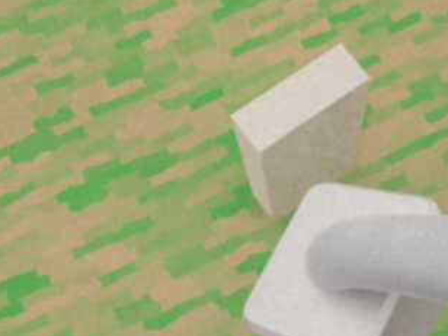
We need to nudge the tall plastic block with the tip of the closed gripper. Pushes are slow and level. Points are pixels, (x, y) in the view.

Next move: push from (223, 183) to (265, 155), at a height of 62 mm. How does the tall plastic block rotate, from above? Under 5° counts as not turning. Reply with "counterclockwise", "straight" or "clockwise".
straight
